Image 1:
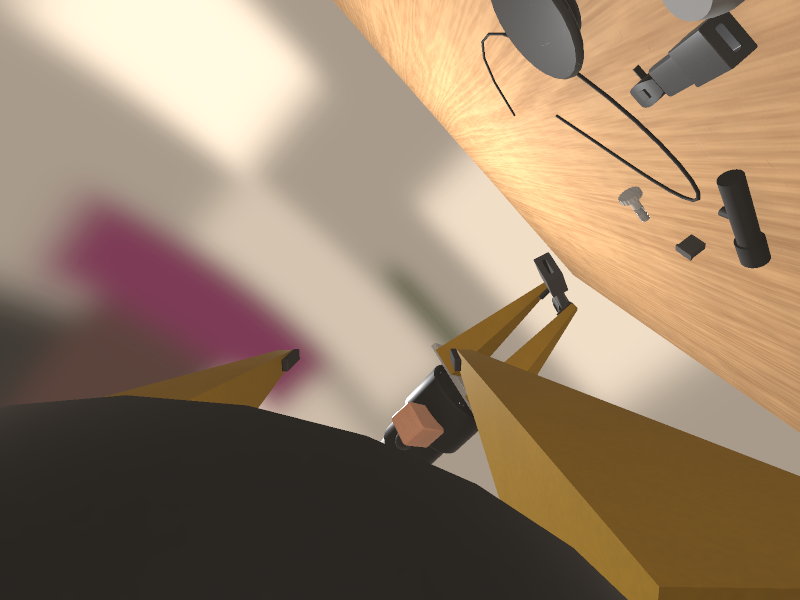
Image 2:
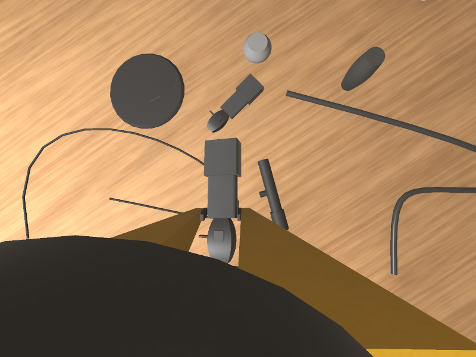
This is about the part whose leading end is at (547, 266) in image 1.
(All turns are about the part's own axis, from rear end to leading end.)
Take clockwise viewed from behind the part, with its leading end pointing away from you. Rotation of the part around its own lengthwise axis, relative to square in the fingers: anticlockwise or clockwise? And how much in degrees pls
anticlockwise, 14°
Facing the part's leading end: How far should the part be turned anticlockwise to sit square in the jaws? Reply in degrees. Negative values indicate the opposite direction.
14
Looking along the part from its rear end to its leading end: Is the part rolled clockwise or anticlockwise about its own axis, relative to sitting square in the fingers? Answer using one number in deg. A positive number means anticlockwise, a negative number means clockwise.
14
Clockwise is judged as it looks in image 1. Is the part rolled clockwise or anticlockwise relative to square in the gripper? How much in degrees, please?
clockwise, 14°
